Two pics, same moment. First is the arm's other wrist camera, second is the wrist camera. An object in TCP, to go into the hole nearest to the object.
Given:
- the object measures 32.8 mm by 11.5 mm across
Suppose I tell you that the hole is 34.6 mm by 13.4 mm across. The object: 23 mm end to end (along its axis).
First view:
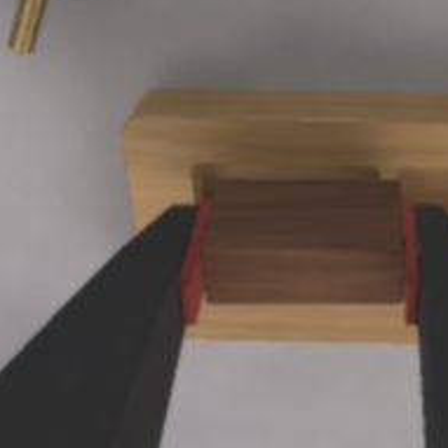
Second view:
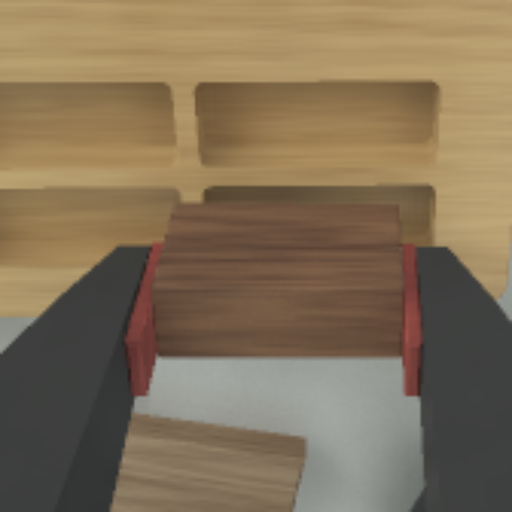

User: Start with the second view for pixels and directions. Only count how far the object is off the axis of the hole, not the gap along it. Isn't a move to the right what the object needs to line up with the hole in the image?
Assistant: Yes

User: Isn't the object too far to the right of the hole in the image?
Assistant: No

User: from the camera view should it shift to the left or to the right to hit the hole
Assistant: to the right

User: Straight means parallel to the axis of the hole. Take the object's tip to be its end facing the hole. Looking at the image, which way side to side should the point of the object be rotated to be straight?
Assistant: Left
